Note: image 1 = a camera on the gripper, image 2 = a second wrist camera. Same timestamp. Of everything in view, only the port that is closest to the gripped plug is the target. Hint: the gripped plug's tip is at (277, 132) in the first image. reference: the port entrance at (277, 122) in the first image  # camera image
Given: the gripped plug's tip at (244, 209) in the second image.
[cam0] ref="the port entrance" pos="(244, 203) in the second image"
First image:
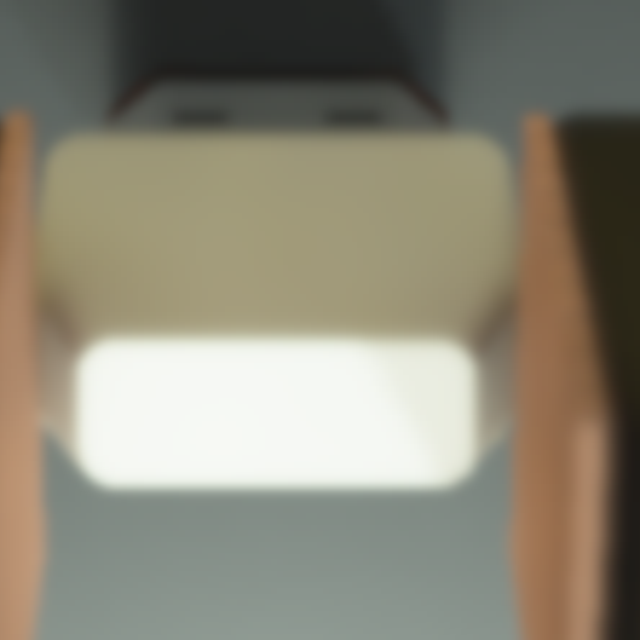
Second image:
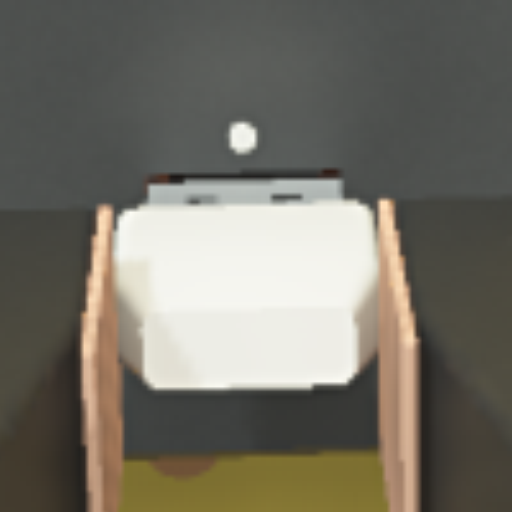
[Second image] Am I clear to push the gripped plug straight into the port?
Yes. It's lined up and straight, so guide it straight in.
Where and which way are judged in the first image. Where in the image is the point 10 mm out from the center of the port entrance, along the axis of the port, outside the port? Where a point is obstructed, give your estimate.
(276, 213)
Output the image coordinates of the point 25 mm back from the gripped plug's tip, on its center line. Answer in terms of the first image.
(277, 388)
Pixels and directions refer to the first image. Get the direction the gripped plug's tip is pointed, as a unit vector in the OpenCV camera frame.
[-0.01, -0.41, 0.91]
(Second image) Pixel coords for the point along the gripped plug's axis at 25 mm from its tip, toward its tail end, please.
(248, 335)
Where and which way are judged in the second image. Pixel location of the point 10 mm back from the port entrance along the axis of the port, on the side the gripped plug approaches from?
(246, 250)
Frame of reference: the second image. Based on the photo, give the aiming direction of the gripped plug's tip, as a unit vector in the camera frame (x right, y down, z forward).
[-0.01, -0.29, 0.96]
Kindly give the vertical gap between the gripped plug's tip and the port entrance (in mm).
1 mm
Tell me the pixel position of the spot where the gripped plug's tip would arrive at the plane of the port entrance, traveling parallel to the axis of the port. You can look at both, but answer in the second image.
(244, 203)
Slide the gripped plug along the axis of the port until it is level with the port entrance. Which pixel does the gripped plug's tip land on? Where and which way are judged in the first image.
(277, 122)
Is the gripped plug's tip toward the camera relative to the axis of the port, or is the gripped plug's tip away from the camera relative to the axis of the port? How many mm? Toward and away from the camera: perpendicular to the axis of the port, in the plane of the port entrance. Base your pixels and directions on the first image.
0 mm
